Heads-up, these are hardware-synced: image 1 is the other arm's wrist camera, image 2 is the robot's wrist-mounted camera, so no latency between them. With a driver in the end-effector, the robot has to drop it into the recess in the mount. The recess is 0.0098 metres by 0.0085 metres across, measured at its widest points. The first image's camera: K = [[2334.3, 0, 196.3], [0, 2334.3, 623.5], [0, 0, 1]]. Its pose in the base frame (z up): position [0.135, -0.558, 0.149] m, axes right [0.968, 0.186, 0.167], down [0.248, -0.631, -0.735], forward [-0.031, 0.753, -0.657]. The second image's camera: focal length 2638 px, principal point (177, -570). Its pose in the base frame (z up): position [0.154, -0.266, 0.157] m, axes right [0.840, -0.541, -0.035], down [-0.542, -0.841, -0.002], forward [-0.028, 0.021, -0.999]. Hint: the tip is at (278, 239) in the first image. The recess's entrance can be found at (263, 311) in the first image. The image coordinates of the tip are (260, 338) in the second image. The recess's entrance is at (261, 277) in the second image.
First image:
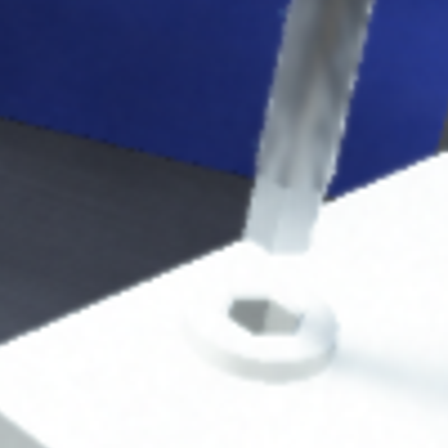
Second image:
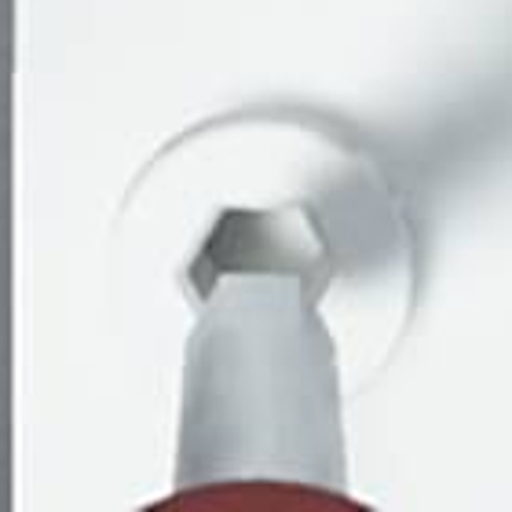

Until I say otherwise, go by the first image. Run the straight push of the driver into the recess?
Yes. It's lined up and straight, so slide it straight in.
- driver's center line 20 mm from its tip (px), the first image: (310, 95)
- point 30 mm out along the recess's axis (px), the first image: (310, 100)
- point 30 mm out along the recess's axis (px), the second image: (259, 457)
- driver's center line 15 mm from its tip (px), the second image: (260, 432)
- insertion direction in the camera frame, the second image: [0.04, 0.00, 1.00]
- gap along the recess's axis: 10.8 mm
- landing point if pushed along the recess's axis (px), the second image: (261, 280)
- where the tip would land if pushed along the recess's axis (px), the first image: (261, 312)
